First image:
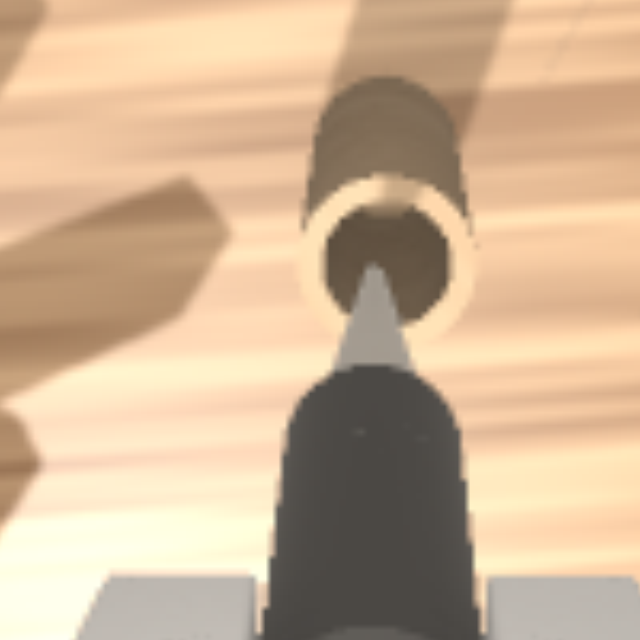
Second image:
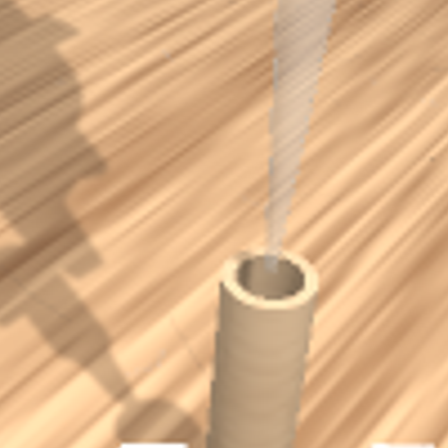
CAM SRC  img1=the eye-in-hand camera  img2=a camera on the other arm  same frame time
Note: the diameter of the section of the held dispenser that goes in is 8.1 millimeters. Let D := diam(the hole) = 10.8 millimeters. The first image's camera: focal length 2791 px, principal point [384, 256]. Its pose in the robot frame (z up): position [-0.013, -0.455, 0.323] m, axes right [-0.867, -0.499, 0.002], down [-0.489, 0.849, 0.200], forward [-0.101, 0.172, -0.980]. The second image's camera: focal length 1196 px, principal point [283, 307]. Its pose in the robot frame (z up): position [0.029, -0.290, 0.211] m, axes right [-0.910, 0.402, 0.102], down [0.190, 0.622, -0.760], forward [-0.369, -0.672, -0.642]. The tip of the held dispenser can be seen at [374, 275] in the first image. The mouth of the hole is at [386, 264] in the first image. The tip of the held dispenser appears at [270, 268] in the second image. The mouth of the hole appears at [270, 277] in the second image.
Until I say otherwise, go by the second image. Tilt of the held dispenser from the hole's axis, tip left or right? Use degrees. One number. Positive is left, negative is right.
1

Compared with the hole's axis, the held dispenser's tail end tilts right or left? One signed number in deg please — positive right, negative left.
1

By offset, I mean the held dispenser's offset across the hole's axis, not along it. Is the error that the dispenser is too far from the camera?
No

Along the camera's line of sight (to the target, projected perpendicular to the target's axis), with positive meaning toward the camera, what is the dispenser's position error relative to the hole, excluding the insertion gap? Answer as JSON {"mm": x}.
{"mm": 1.1}

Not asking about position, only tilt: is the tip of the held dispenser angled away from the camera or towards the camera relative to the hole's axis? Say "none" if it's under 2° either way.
none

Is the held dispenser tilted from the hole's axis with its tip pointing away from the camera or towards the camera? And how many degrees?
0°

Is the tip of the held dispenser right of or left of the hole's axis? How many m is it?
Left, 0.0002 m
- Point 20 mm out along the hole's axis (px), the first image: [387, 318]
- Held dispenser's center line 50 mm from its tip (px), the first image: [372, 444]
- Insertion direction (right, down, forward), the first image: [0.00, -0.20, 0.98]
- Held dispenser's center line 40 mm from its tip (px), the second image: [302, 25]
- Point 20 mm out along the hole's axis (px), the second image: [283, 166]
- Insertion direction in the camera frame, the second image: [-0.10, 0.76, 0.64]
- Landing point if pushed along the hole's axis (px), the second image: [268, 281]
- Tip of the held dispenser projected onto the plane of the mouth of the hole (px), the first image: [374, 269]

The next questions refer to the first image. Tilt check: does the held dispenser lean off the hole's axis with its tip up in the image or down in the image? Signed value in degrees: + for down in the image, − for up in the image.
-1
